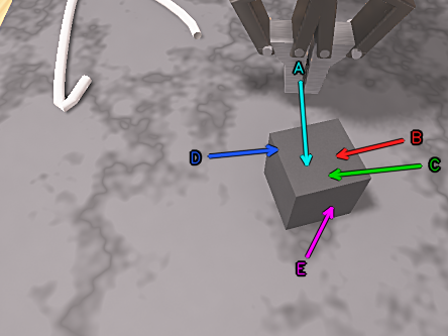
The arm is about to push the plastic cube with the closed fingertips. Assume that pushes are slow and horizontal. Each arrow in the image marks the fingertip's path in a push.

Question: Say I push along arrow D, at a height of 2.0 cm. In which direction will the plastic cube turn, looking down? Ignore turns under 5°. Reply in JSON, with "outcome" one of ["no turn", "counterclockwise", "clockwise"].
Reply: {"outcome": "clockwise"}
